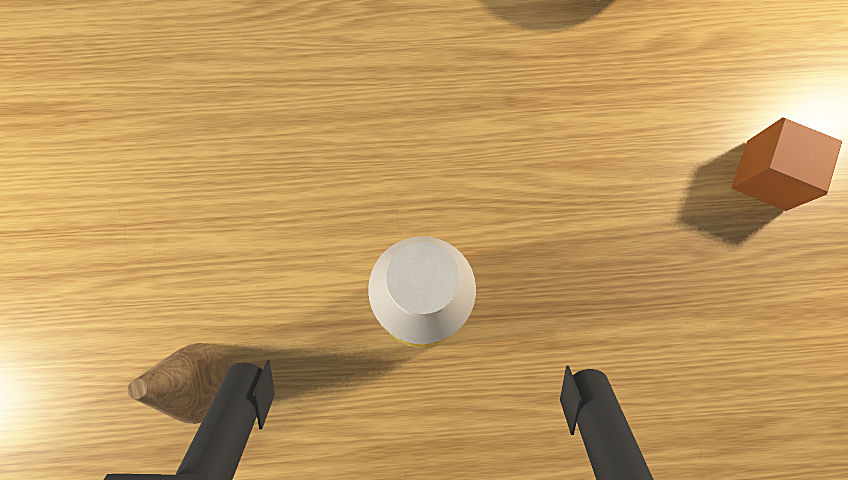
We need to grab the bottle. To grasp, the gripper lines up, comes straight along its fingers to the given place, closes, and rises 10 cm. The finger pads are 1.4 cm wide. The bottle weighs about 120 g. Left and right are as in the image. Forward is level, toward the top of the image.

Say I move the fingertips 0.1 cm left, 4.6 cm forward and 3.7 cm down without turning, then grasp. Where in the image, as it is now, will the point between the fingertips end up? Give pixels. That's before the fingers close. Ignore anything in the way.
(416, 258)

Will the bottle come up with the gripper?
Yes.

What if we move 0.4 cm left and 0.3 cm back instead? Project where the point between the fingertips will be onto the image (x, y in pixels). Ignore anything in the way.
(405, 388)

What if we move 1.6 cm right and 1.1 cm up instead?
(473, 381)

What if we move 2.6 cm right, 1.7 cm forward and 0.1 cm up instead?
(501, 324)

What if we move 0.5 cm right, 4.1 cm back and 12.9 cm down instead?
(427, 450)

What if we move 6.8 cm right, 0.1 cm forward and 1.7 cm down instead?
(616, 375)

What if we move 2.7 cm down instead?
(417, 377)

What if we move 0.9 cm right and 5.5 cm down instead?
(439, 374)

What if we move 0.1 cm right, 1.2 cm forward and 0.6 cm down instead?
(420, 341)
